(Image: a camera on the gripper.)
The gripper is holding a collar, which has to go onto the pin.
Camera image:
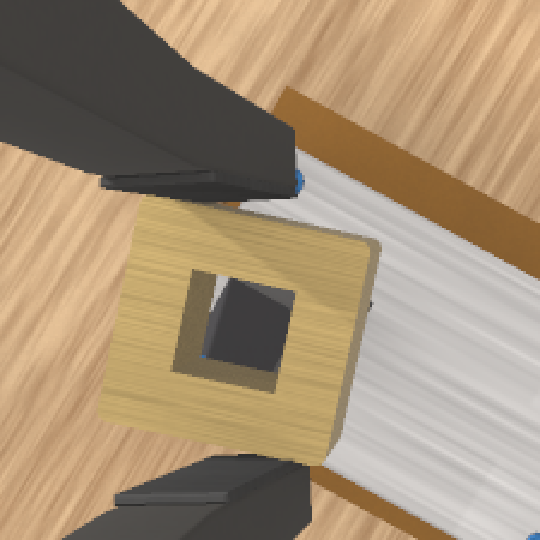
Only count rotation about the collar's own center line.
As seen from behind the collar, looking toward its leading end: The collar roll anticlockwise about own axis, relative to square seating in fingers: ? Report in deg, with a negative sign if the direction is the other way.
-15

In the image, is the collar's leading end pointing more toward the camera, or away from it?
Away

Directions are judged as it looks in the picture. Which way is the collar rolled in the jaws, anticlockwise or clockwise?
Clockwise
